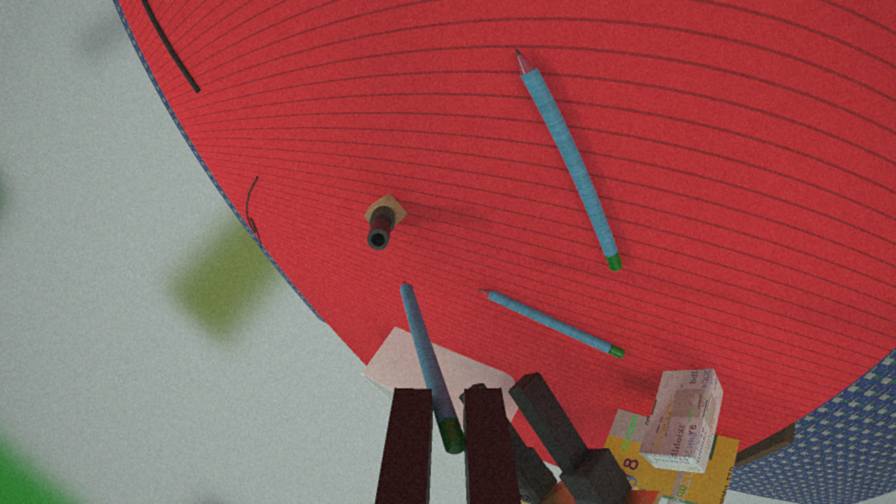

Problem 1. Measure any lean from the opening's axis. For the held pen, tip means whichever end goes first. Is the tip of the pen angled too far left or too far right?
Too far left

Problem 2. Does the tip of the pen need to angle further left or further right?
Further right

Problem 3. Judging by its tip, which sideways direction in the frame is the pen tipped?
Left

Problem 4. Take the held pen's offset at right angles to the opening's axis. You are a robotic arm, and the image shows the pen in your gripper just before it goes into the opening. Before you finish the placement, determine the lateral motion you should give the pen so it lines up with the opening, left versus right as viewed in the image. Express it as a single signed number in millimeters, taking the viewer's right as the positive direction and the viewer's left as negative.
-17 mm

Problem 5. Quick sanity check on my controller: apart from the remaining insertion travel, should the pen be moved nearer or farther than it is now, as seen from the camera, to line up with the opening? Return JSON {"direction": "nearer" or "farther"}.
{"direction": "nearer"}

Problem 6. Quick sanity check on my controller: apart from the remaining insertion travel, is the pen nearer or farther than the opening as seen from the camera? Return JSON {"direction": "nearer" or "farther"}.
{"direction": "farther"}

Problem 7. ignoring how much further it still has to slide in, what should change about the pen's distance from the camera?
make it closer
